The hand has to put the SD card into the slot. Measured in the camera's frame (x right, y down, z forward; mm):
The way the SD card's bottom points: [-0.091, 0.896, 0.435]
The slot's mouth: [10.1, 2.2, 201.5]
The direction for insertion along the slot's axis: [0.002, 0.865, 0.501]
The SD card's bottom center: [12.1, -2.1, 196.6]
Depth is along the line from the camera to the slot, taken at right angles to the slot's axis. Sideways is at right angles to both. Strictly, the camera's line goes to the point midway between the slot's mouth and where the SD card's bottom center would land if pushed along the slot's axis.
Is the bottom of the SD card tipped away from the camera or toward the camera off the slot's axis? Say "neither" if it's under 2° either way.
toward
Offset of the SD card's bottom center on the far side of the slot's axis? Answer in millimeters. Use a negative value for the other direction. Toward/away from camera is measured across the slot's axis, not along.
-2
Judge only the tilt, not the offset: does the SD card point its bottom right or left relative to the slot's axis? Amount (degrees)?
5° left
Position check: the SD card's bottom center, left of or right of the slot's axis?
right
